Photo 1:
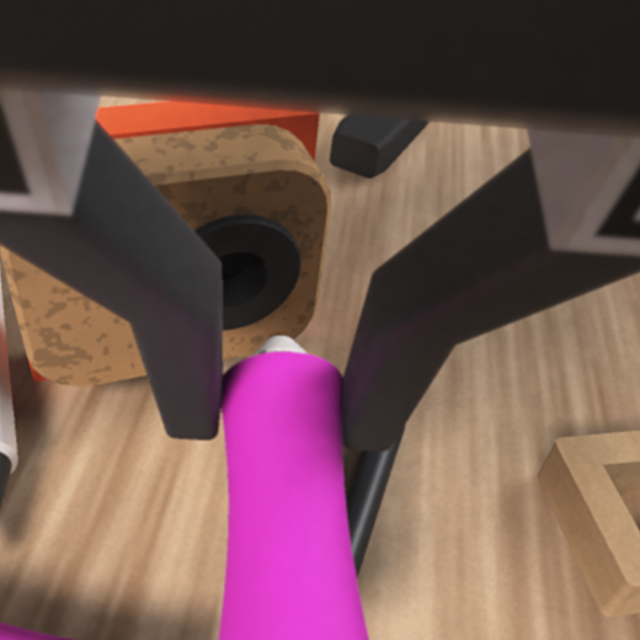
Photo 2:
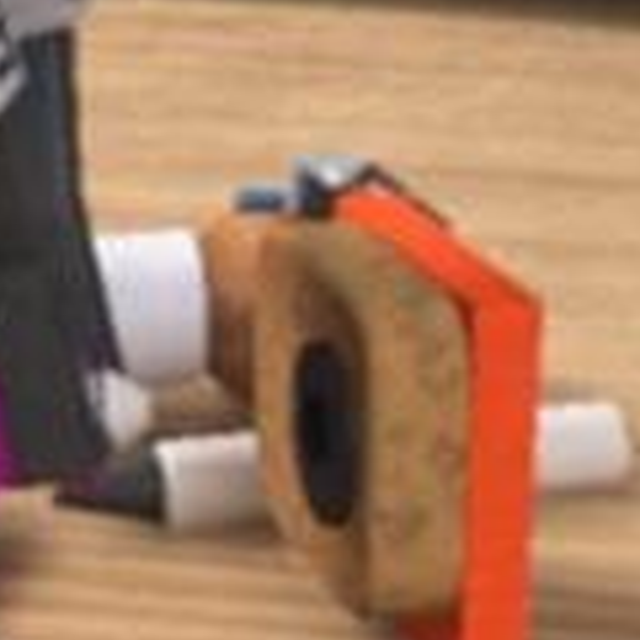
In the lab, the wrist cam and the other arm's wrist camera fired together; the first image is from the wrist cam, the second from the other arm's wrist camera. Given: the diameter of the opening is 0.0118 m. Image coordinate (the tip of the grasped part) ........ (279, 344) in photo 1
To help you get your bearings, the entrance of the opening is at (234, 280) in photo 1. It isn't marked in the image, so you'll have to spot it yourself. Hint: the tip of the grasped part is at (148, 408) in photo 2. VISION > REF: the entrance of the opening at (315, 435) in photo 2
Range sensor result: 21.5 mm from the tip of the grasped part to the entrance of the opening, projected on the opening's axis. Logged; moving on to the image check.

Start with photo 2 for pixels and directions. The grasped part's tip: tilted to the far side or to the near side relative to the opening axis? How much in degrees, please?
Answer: near side, 17 degrees
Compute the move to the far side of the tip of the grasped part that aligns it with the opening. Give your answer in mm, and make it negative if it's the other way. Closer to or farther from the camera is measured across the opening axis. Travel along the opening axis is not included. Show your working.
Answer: Photo 2: tip at (148, 408), opening at (315, 435)
Photo 1: tip at (279, 344), opening at (234, 280)
Let g be the gap along the axis, d the offset away from photo 2's camera, and s the offset downward in photo 2
s ≈ -5.3 mm
In photo 2 it looks 19.9 mm out along the axis: 0.96 g + 0.28 d = 19.9
In photo 1 it looks 2.2 mm across the axis (right is positive): -1.0 d + 0.03 s = 2.2
Solving: g = 21.4 mm, d = -2.4 mm
Final answer: 2.4
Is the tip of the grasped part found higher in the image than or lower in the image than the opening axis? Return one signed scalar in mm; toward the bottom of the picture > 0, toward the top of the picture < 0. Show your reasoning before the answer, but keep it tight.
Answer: Tip at (148, 408), opening at (315, 435)
Gap along the axis ≈ 21.5 mm
Pushed straight in, it lands at (317, 392)
Its miss has a component of 42.4 px toward the top of the picture
Scale that way ≈ 8.0 px/mm
Offset = 42.4 / 8.0 = 5.3 mm
Final answer: -5.3
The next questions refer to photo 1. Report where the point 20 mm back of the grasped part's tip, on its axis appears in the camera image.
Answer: (285, 473)
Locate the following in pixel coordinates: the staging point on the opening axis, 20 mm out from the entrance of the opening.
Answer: (271, 365)
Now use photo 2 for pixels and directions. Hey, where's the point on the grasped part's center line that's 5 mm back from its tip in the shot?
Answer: (108, 414)
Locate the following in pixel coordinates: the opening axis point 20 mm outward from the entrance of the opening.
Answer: (160, 450)
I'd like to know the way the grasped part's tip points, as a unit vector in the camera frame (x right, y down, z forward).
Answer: [0.99, -0.14, 0.00]
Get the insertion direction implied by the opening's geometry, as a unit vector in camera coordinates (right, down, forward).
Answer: [0.95, -0.13, 0.30]
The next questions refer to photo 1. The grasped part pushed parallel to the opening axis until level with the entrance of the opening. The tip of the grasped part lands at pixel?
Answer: (237, 252)
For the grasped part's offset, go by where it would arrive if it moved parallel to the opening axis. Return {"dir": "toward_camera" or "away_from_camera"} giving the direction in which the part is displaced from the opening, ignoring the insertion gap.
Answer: {"dir": "toward_camera"}
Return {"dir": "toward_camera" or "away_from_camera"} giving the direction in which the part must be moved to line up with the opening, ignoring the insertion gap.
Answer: {"dir": "away_from_camera"}
